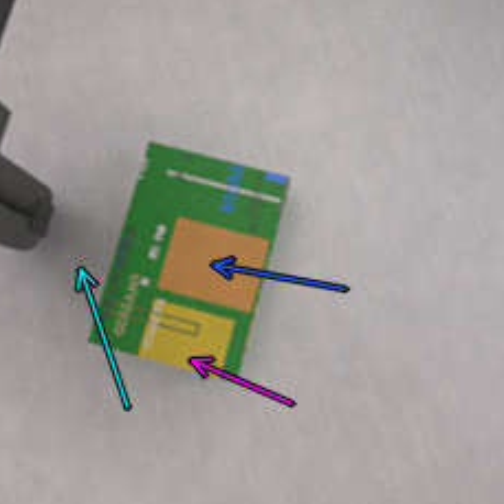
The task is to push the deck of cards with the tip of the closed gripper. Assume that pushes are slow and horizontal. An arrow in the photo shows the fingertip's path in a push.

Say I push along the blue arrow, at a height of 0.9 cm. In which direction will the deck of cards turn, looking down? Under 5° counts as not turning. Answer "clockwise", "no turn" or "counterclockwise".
no turn
